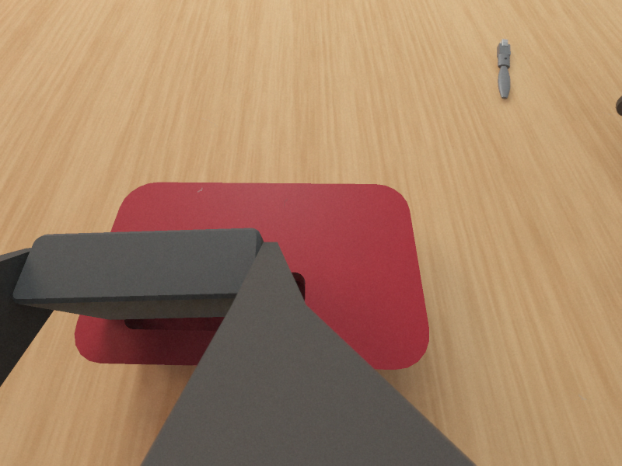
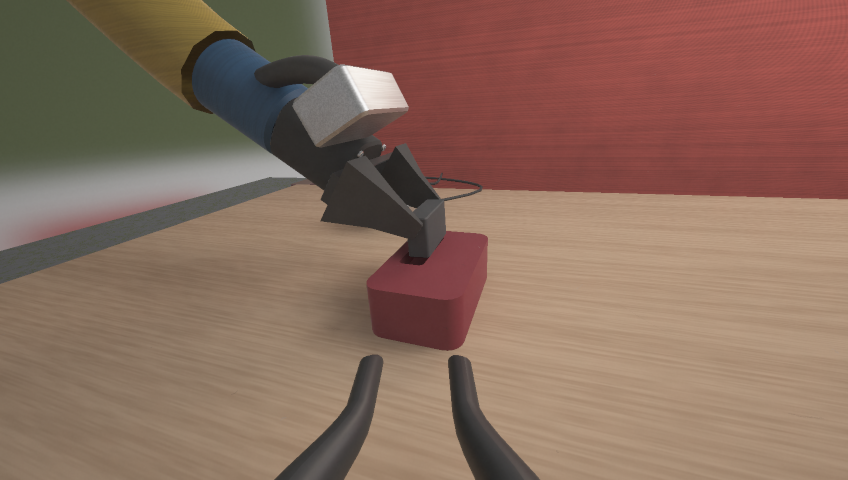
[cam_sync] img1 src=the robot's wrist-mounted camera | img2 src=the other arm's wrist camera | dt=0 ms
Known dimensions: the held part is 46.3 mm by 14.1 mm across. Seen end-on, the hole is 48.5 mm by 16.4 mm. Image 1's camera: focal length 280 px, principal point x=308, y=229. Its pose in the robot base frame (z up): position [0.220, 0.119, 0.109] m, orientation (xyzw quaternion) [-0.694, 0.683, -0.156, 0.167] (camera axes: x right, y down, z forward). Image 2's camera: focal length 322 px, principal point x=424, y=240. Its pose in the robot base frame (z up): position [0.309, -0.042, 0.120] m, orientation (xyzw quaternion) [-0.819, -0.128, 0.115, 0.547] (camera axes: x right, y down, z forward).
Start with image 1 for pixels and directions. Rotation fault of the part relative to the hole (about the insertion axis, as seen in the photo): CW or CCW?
CCW

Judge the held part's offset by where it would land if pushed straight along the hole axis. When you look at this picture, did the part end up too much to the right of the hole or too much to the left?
left

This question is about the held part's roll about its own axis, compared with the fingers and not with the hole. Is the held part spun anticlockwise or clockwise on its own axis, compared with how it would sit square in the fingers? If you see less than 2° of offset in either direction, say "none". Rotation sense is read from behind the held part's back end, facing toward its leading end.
none

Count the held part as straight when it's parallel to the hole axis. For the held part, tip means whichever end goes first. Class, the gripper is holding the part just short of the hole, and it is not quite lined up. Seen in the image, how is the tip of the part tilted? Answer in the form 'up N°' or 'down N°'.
up 2.2°

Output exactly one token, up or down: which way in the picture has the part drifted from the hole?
up

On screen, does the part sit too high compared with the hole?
Yes

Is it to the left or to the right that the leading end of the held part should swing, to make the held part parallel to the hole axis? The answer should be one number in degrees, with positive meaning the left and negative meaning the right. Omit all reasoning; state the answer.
0.7
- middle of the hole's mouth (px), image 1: x=217, y=299
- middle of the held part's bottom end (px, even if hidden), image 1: x=193, y=291
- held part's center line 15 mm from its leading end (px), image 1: x=167, y=277
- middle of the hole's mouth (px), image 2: x=423, y=248
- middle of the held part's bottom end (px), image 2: x=429, y=244
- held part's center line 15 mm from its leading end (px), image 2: x=427, y=223
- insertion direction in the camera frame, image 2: [0.05, 0.93, 0.38]
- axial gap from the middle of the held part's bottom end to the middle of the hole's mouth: 0.7 mm
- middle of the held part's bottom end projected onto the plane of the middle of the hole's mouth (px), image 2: x=429, y=245
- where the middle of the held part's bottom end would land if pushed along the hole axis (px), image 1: x=194, y=292
